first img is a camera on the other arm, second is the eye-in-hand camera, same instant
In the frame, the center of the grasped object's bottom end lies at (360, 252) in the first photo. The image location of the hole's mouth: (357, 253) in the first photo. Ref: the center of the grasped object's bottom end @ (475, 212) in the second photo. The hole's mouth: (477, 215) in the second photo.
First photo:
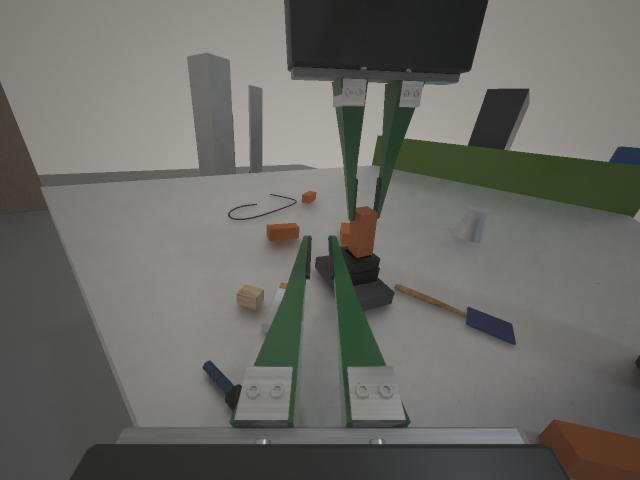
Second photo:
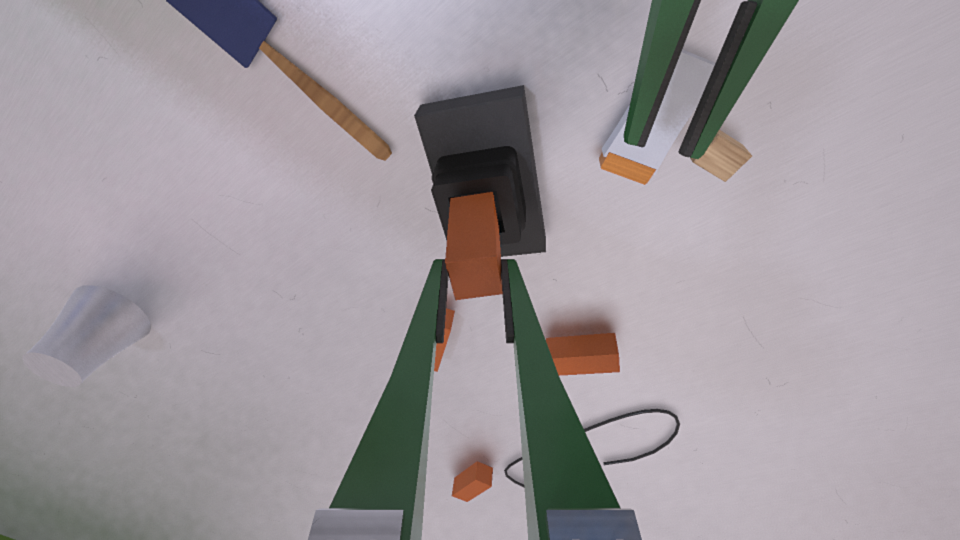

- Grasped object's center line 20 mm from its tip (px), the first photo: (361, 235)
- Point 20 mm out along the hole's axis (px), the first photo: (361, 236)
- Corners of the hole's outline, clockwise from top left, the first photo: (343, 249), (360, 247), (372, 257), (354, 259)
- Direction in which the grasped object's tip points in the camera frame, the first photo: [0.00, 0.88, 0.47]
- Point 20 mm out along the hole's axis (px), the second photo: (472, 240)
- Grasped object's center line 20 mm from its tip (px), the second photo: (475, 237)
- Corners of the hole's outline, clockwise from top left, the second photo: (447, 197), (496, 190), (505, 232), (459, 237)
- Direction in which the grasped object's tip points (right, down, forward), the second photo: [0.00, -0.62, 0.79]
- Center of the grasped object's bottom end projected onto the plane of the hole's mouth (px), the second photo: (475, 209)
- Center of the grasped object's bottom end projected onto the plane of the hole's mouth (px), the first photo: (359, 254)
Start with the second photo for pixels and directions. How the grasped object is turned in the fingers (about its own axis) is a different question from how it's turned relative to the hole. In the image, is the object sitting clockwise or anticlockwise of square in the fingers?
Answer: anticlockwise
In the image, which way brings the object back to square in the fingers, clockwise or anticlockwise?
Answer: clockwise
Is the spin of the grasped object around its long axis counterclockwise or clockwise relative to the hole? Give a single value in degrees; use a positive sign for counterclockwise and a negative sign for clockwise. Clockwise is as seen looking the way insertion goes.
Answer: -2
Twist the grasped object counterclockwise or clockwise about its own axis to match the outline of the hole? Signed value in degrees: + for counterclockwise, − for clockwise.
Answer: +2
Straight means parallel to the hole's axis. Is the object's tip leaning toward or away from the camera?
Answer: It's leaning away from the camera.
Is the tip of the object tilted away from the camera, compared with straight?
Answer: Yes
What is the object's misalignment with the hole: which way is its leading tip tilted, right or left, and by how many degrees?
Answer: Left, 6 degrees
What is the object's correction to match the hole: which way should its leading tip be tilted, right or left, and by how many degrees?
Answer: Right, 6 degrees
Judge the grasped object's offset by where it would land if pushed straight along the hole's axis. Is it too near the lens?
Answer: Yes
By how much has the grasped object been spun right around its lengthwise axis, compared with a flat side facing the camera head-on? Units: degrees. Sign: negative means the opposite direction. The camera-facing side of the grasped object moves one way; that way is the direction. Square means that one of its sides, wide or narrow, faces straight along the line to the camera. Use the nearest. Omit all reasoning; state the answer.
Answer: -10
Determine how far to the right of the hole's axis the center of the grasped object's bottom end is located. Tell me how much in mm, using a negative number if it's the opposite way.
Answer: -1.1
